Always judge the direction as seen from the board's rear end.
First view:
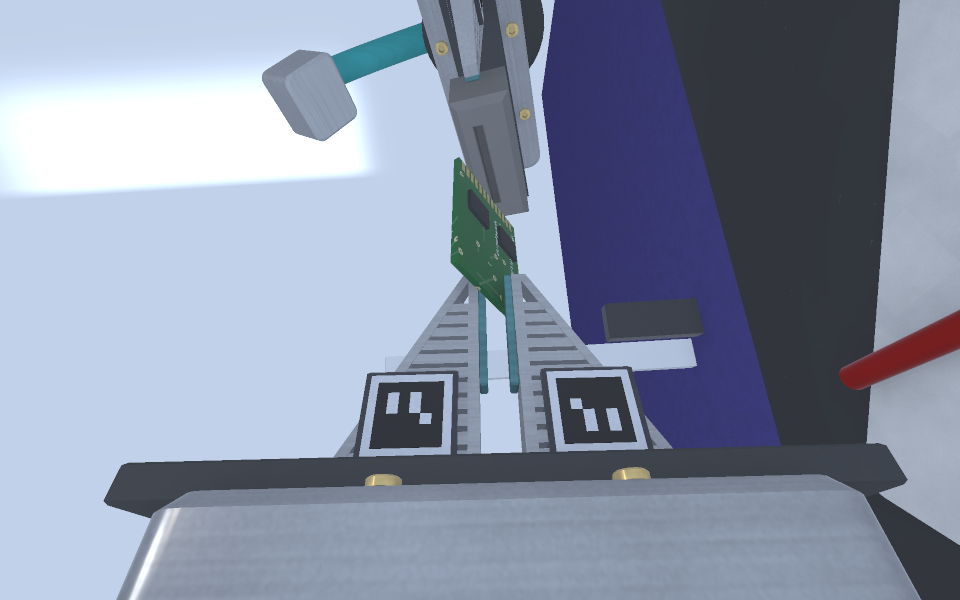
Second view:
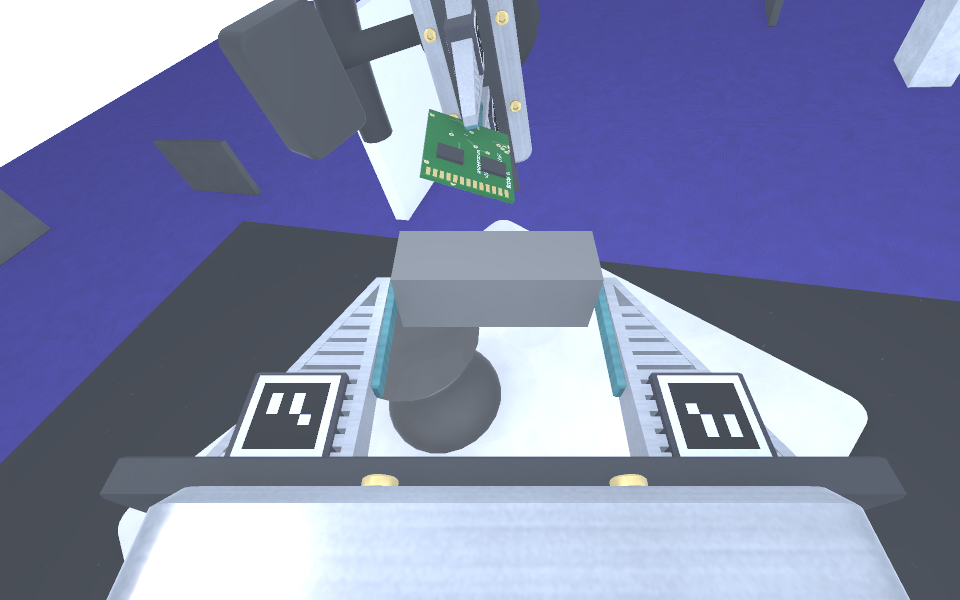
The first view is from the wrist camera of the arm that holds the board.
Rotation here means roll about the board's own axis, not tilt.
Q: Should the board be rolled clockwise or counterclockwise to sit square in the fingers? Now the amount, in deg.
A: clockwise, 31.8 deg

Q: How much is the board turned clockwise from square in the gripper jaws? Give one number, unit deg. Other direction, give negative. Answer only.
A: -31.8

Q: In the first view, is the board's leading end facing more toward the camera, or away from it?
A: away
